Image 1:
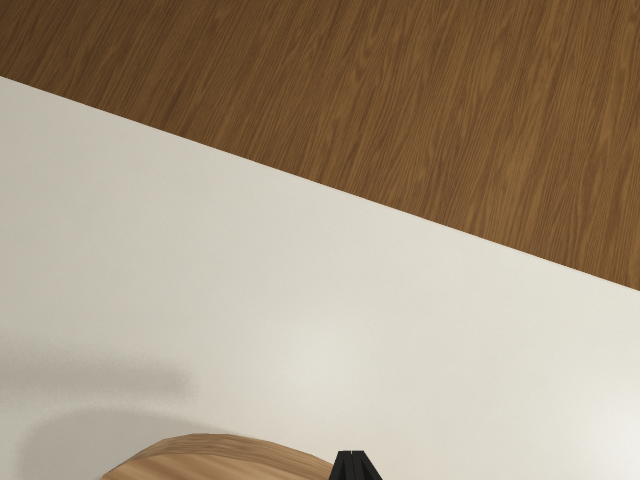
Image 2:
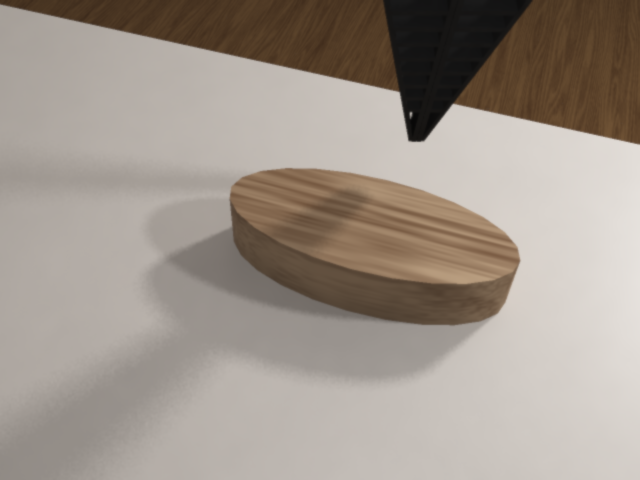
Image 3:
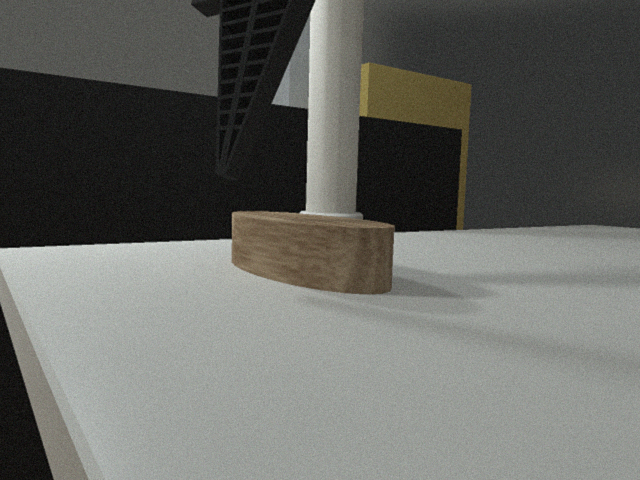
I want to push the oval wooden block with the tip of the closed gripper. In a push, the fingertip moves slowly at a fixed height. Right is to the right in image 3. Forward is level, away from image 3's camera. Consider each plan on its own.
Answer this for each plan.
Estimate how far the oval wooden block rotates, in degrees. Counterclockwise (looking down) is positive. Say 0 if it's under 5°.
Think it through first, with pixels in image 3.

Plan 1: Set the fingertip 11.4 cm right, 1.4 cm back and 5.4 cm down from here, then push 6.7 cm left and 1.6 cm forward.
Center of mass: (302, 244)
Path: (417, 274) to (304, 266)
Looking along the push, its line passes 1.7 cm left of the center of mass.
Pushing on the left turns it clockwise.
Answer: -18

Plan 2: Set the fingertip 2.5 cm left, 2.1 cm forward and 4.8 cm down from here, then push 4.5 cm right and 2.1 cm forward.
Center of mass: (302, 244)
Path: (194, 251) to (266, 249)
Looking along the push, its line passes 3.0 cm left of the center of mass.
Pushing on the left turns it clockwise.
Answer: -23

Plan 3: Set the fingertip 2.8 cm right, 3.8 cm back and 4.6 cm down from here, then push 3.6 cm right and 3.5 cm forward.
Center of mass: (302, 244)
Path: (265, 264) to (331, 256)
Looking along the push, its line passes 2.9 cm right of the center of mass.
Pushing on the right turns it counterclockwise.
Answer: 28

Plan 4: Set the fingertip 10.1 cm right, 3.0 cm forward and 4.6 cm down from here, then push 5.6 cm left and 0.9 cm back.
Center of mass: (302, 244)
Path: (385, 250) to (301, 250)
Looking along the push, its line passes 0.1 cm right of the center of mass.
That leaves almost no lever to turn it.
Answer: 0
